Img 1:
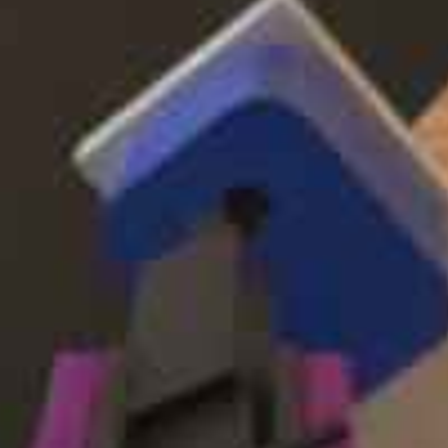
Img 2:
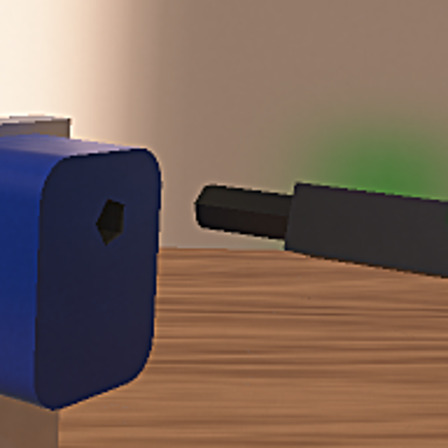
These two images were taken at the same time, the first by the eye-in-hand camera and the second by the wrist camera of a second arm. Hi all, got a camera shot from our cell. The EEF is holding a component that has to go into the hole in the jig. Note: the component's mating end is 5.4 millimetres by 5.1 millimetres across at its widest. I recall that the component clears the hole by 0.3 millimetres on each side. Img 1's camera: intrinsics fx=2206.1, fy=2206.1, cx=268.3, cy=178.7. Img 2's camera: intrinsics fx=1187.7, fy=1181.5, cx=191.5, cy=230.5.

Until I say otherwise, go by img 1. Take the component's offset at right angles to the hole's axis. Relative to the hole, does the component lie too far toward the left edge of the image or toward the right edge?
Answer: It lies too far toward the left edge.

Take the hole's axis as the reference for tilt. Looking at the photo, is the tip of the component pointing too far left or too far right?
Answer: It's pointing too far left.

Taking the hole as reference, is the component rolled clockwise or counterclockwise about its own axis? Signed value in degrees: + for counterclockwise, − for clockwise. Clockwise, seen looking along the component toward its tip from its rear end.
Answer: -15

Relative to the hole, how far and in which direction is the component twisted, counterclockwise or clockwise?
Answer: It's twisted 15° clockwise.

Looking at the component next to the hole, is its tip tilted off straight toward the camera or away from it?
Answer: Its tip is tilted off away from the camera.

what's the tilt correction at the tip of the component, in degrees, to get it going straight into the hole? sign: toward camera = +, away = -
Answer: +4°

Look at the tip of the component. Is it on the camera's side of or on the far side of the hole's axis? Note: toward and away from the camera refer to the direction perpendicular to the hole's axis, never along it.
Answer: Camera's side

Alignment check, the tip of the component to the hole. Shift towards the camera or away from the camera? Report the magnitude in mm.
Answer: Away, 2.7 mm
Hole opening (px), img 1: (245, 210)
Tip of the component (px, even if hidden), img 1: (211, 233)
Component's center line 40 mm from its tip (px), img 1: (200, 412)
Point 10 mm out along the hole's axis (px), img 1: (239, 250)
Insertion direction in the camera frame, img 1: [0.05, -0.35, 0.93]
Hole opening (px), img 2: (111, 221)
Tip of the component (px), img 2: (203, 206)
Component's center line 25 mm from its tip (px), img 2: (402, 234)
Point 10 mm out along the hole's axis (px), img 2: (176, 233)
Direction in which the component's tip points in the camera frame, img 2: [-0.87, -0.14, 0.47]
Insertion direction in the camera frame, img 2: [-0.83, -0.15, 0.53]
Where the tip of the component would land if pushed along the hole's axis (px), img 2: (113, 191)
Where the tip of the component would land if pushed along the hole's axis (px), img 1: (221, 180)
